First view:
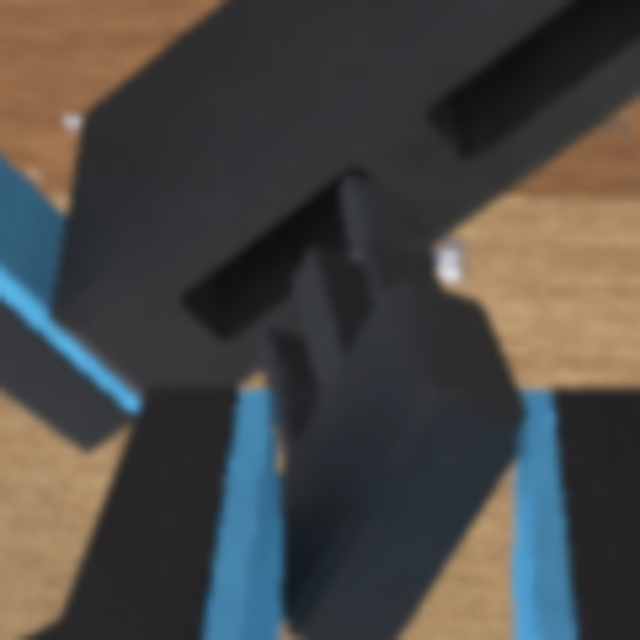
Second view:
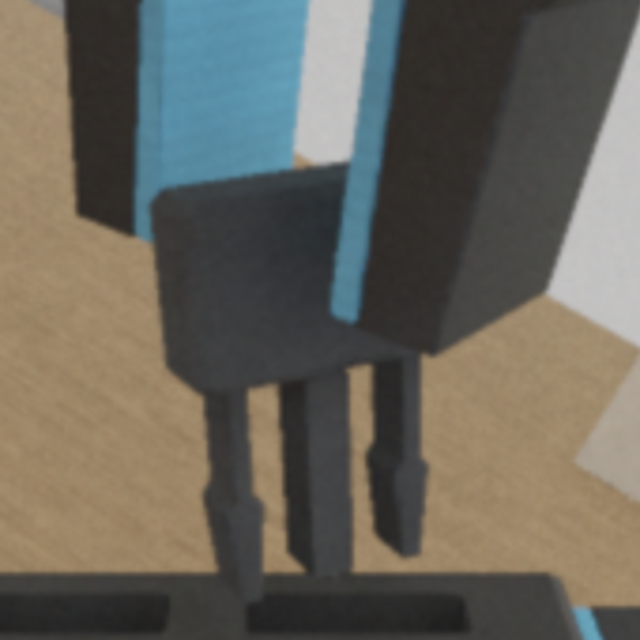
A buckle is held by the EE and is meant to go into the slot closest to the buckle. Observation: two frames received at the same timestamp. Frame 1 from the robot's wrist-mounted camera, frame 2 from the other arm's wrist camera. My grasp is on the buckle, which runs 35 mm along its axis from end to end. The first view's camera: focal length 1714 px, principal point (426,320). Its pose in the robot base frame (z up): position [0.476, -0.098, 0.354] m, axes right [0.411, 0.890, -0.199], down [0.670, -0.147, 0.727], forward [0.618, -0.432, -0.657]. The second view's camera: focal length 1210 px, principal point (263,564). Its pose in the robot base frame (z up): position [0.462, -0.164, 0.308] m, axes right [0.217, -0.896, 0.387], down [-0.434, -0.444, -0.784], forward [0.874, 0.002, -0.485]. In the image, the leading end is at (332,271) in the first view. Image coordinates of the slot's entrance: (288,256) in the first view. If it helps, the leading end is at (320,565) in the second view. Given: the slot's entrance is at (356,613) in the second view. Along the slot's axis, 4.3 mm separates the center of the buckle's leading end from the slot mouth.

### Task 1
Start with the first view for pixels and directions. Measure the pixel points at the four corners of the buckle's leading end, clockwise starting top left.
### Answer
(348,173), (411,196), (317,362), (256,343)

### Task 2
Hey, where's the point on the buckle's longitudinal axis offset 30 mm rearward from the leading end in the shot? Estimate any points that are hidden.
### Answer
(396,494)

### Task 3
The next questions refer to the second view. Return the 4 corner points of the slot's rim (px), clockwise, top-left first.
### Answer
(245,593), (463,593), (473,634), (244,634)

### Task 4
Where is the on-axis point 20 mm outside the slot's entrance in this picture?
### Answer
(366,419)

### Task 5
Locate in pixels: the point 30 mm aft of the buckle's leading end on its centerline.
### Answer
(306,237)

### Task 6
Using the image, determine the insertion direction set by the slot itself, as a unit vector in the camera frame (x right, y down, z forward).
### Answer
[0.00, 0.83, 0.55]

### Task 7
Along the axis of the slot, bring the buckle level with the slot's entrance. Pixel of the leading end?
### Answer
(319,603)

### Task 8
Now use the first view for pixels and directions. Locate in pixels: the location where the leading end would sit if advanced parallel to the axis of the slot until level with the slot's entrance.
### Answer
(330,246)

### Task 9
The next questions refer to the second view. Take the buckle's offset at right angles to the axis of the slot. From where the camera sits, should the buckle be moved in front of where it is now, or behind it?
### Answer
in front

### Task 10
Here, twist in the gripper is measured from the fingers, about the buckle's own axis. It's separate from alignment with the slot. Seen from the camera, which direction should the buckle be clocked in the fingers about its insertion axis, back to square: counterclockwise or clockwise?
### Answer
counterclockwise

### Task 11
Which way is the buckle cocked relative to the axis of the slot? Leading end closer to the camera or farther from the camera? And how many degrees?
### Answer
Closer, 4.8°

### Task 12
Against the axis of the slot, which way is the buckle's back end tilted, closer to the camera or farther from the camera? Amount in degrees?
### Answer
Farther, 4.8°

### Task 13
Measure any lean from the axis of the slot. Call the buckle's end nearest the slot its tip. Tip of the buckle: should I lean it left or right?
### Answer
Left.

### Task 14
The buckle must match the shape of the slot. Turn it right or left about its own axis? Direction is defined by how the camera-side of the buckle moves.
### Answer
Left
